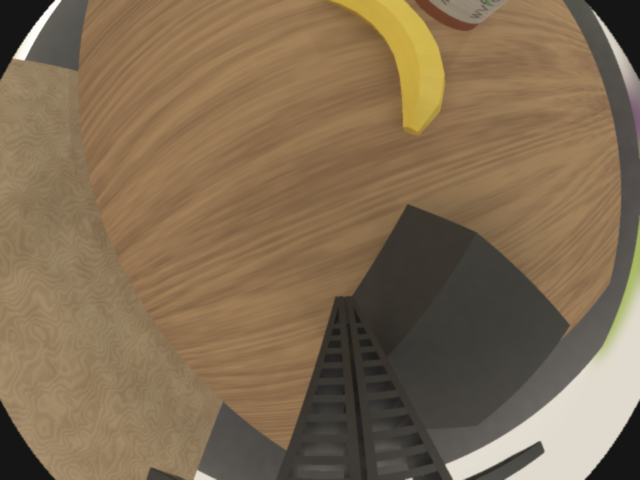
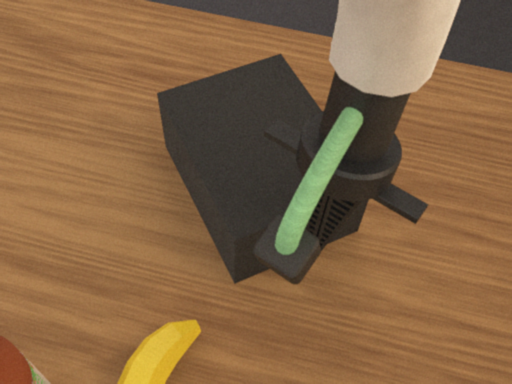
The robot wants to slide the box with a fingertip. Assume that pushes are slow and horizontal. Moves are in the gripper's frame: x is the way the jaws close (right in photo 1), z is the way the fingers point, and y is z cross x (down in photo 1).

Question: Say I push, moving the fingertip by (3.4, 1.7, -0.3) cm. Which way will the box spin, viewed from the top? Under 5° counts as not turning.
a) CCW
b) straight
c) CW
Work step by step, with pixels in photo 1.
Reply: The push goes from (343, 302) to (398, 324).
In photo 1, it goes mostly right.
The center of mass is at (460, 342). Projected to the push's height, it's at (464, 347).
The push's line passes through the center of mass.
Pushing right, through the center of mass, slides it with almost no turn.
Answer: b

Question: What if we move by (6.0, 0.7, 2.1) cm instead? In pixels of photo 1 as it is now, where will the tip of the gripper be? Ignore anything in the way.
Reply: (427, 285)

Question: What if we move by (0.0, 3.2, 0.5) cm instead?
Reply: (341, 333)

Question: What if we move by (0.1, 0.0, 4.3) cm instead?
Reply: (340, 262)

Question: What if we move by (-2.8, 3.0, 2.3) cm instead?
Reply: (301, 312)
